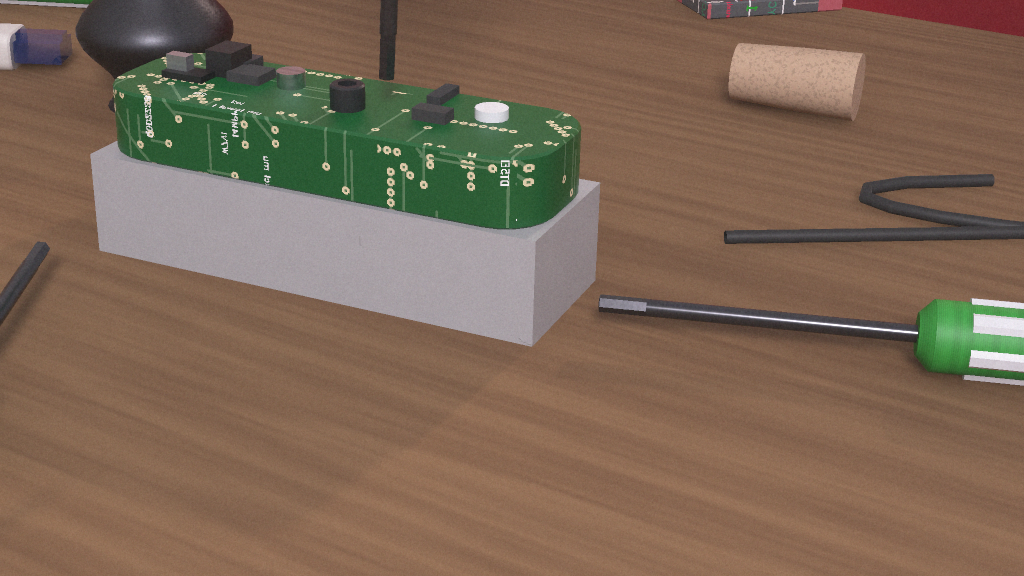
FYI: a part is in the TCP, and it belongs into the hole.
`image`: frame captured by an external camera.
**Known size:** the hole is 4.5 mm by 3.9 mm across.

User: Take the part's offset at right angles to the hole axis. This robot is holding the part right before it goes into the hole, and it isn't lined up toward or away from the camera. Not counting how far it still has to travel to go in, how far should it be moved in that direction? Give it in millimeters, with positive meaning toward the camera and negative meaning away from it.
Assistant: -4 mm

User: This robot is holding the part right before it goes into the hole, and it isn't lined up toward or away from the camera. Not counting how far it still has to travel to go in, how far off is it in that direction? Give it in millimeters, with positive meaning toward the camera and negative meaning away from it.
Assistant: +4 mm

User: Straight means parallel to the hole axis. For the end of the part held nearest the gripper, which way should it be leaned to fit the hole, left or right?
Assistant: left

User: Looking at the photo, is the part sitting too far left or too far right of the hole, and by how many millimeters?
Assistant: Too far right, 8 mm

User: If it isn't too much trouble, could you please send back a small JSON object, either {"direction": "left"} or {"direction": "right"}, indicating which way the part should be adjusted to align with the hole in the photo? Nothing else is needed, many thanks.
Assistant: {"direction": "left"}

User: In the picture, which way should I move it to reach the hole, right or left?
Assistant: left
